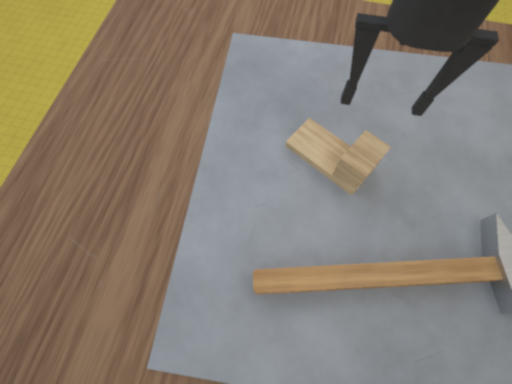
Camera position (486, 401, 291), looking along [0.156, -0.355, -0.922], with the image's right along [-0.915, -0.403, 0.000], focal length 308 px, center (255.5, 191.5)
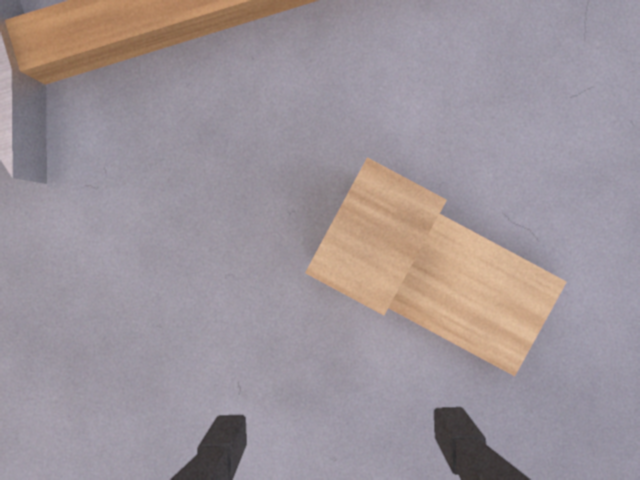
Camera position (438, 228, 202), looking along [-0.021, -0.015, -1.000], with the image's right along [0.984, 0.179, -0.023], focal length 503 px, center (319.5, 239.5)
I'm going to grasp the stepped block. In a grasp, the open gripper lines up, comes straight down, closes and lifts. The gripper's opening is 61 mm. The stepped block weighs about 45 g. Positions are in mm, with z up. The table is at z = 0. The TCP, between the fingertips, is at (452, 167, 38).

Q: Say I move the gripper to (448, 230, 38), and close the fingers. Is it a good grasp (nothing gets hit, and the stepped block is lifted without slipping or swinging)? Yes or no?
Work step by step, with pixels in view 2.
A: Open fingertips: (270, 238) and (458, 230)
Their height above the table: 38 mm
Way in: clear.
The fingers overlap it by 7 mm from their tips.
Width at the pads: 35 mm
Once gripped, the pads press on it about 15° from head-on.
Weight: about 45 g
Center of mass: (402, 254), 14 mm horizontally from the middle of where it's gripped
The pads can hold that.
Answer: Yes
